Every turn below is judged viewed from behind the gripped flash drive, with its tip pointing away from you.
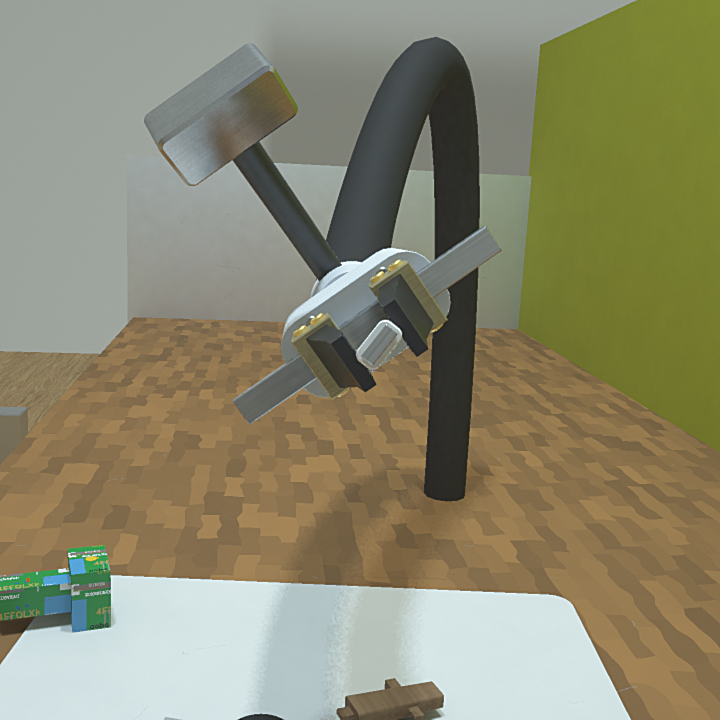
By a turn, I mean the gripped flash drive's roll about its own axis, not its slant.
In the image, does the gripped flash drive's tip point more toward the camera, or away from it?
toward
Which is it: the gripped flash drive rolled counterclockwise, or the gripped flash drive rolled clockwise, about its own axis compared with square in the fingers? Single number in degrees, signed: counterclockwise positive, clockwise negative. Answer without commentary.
-17
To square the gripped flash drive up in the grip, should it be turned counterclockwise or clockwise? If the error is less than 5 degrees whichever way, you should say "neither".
counterclockwise
